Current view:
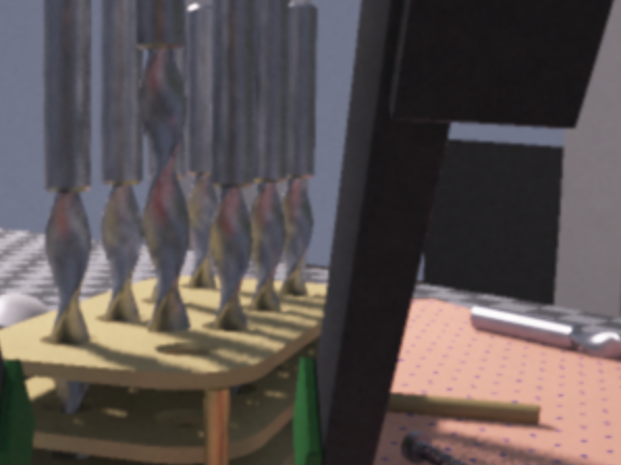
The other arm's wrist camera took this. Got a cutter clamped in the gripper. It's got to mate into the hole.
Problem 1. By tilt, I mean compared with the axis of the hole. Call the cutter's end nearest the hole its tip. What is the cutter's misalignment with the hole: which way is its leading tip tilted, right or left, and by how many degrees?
Right, 2 degrees
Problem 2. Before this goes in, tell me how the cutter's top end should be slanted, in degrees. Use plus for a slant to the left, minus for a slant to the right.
-2°
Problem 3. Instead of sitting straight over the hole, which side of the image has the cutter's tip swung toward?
Right
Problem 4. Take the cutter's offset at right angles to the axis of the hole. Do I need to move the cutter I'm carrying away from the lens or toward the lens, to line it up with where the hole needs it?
I need to move it toward the lens.
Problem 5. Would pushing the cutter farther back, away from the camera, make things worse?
Yes
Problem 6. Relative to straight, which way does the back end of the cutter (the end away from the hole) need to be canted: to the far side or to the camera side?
Far side
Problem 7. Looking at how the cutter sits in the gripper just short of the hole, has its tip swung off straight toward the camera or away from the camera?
Its tip has swung 3° away from the camera.
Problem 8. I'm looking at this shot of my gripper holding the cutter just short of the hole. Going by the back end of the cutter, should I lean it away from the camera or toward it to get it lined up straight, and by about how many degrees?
Away from the camera, 3°
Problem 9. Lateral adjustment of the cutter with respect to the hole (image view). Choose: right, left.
Right
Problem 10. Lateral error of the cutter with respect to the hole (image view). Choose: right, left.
Left
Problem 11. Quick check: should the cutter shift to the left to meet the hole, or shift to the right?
It should shift to the right.
